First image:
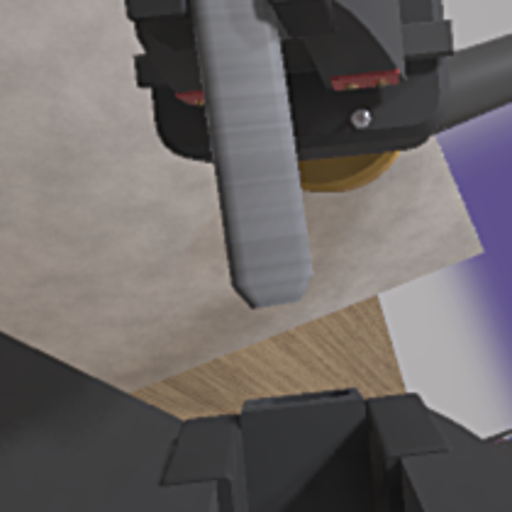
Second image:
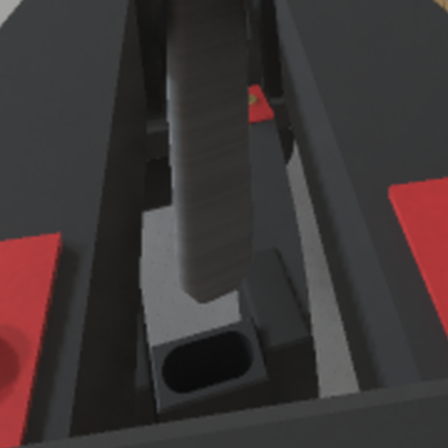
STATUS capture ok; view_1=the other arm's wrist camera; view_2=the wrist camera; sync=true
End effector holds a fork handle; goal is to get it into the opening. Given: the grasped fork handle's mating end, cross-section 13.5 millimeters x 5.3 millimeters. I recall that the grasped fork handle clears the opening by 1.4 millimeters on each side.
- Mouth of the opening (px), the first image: [301, 397]
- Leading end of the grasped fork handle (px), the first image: [276, 305]
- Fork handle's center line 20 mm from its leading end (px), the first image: [258, 183]
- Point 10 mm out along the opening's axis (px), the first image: [295, 335]
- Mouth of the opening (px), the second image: [208, 361]
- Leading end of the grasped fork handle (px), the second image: [217, 289]
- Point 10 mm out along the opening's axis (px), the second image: [203, 316]
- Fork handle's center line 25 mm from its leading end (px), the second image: [211, 159]
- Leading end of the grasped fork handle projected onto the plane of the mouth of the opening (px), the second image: [223, 358]
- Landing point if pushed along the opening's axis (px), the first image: [285, 399]
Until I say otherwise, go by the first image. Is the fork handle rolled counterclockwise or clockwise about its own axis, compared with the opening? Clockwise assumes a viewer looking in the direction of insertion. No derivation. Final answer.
Counterclockwise
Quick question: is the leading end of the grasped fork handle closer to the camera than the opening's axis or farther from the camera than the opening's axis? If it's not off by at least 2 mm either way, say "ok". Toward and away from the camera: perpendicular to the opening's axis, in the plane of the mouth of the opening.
ok
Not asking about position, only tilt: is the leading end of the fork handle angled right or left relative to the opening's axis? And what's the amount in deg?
3° right
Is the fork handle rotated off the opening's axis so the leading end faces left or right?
Right
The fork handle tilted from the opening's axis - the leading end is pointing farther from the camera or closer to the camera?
Farther
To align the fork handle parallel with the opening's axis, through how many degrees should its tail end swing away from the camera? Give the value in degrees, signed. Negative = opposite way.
3
